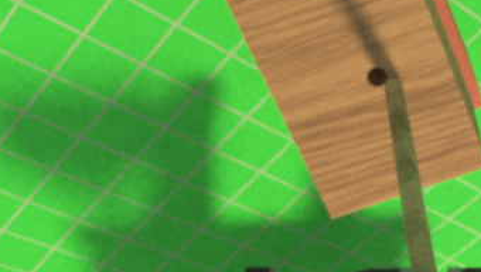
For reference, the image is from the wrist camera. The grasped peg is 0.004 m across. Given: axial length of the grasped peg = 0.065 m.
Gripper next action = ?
Swing the grasped peg's back end 5° left and 9° towards the camera, pivoting on its leading end. Move the grasped peg 3.6 mm left and 1.4 mm towards the camera. Then push it straight in.
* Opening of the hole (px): (377, 77)
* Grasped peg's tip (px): (393, 86)
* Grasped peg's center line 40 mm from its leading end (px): (416, 226)
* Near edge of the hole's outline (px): (377, 67)
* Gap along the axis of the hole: 1.5 mm
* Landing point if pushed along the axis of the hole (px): (393, 83)
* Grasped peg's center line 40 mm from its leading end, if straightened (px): (394, 195)
